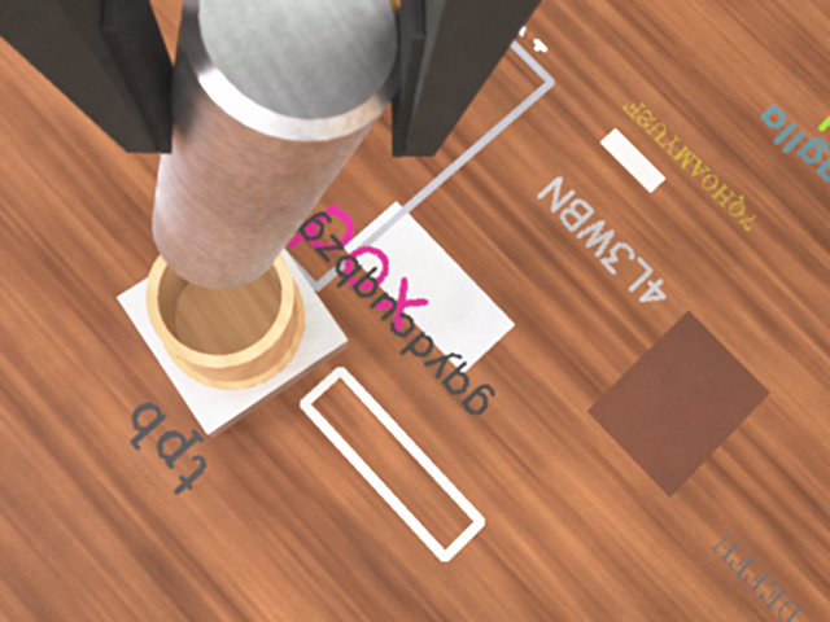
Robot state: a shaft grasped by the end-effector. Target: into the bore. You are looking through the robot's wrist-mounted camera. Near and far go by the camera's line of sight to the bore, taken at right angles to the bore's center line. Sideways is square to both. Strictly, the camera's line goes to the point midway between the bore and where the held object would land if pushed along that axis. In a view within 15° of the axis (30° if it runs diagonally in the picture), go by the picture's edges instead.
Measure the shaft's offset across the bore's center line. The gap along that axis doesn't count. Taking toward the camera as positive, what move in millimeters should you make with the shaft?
5.7 mm
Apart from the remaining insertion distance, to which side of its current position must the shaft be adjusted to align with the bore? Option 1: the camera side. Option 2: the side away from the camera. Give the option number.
1
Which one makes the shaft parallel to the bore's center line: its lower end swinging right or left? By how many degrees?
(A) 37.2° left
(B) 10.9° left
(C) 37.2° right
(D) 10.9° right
D
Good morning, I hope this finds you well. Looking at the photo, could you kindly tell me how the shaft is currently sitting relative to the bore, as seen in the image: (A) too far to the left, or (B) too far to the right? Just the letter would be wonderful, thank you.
B
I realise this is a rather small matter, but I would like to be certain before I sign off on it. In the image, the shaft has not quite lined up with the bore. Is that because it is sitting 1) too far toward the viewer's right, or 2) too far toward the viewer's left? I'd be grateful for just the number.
1
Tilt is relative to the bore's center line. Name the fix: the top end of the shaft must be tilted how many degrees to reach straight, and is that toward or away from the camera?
7.3 degrees away from the camera
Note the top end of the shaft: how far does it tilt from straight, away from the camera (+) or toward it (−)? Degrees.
-7.3°
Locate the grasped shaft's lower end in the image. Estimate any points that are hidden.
(218, 228)
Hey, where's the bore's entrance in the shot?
(220, 294)
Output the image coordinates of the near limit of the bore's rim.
(245, 349)
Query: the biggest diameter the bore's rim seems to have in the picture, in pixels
126
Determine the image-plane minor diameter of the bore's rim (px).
119
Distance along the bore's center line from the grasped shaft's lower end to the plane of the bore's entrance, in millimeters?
Unclear when looking along the axis: probably 15 to 40 mm. A look from the side would help.
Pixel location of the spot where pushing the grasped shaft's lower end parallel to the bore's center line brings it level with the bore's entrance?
(233, 265)
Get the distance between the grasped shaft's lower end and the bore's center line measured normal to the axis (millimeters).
8.6
